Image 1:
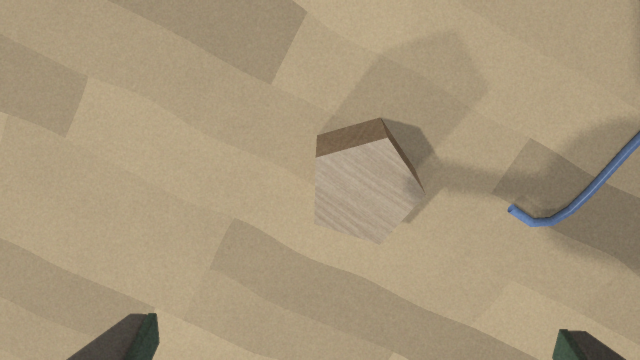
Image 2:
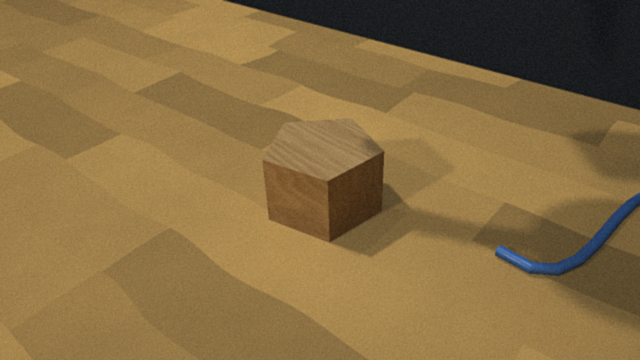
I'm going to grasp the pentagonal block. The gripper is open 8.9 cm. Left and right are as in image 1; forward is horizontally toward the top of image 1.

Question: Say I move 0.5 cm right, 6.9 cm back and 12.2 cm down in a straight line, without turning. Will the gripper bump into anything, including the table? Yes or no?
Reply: No
